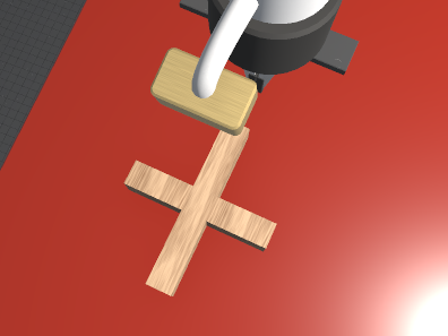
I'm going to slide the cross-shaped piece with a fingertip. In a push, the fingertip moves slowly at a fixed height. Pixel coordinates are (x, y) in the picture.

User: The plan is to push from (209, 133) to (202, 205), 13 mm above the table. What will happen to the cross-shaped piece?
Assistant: It slides, and turns clockwise by about 10° (seen from above).
